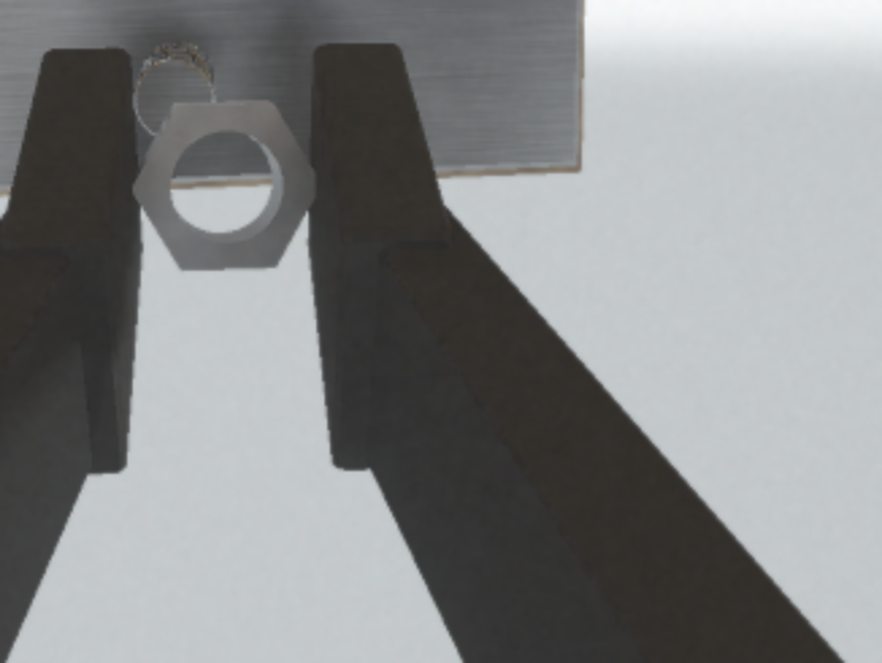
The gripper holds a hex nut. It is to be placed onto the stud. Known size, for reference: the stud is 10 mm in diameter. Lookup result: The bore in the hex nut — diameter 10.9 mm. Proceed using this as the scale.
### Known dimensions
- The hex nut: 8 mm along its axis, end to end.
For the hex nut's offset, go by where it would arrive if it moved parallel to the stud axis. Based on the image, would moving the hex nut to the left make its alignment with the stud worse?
No

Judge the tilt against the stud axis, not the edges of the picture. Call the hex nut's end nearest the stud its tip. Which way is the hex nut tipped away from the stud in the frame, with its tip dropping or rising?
dropping

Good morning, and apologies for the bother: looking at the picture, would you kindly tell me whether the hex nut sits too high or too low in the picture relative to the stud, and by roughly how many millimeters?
Too low, by 5.4 mm

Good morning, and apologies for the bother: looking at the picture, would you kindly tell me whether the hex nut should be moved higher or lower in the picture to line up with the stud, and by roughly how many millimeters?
Higher, by 5.4 mm

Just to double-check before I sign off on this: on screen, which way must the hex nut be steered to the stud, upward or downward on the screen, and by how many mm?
Upward, 5.4 mm

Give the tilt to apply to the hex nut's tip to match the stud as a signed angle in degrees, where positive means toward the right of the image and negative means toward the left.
+4°

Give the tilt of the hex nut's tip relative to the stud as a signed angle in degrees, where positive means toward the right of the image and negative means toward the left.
-4°

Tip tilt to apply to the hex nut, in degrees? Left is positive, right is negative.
-4°
